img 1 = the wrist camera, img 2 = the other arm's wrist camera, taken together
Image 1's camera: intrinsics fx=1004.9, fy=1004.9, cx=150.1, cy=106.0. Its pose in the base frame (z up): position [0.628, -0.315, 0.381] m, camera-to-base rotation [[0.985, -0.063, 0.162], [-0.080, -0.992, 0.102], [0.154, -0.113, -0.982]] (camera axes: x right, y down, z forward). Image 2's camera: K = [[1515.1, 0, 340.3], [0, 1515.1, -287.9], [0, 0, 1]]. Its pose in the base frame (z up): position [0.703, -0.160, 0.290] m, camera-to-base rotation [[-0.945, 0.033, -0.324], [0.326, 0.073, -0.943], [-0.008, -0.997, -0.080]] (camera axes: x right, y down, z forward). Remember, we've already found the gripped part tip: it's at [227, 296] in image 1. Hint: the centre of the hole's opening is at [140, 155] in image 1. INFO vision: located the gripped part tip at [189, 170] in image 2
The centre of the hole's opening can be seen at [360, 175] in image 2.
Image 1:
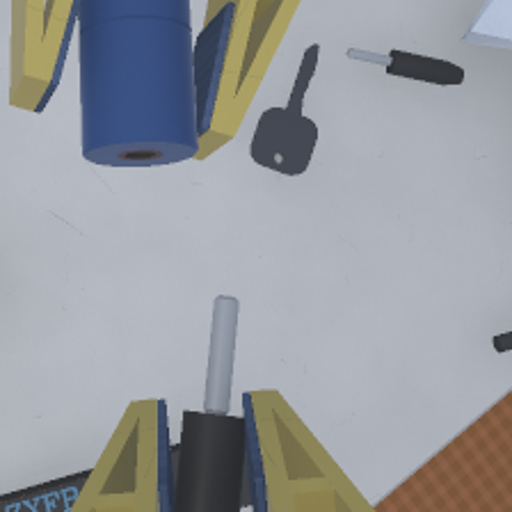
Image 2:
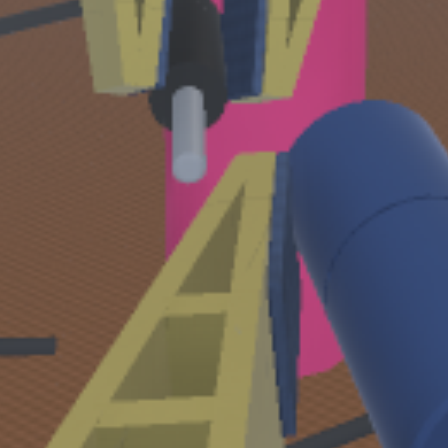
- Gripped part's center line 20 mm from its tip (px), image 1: [214, 427]
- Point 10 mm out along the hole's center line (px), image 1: [143, 219]
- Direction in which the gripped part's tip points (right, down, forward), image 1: [0.12, -0.95, 0.28]
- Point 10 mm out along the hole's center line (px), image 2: [335, 128]
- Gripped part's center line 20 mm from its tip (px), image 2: [187, 91]
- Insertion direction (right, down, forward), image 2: [0.27, 0.24, -0.93]
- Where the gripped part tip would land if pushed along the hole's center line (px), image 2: [224, 275]
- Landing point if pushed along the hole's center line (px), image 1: [218, 167]

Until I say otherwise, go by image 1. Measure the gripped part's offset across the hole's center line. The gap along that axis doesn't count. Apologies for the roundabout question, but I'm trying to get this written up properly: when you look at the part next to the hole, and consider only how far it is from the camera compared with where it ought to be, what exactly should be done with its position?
Move it closer to the camera

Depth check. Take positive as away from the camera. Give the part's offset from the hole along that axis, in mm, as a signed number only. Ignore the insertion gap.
+12.3

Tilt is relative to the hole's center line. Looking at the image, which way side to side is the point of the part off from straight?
Right

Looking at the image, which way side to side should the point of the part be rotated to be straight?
Left

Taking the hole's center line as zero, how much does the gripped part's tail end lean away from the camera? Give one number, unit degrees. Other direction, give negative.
-1

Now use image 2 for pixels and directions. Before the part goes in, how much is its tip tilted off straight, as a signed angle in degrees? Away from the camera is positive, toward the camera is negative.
-4°

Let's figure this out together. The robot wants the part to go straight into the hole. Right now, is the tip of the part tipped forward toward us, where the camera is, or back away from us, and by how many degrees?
Forward toward us, 4 degrees.

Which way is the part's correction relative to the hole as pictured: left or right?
Right

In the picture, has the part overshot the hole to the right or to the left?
It has overshot to the left.
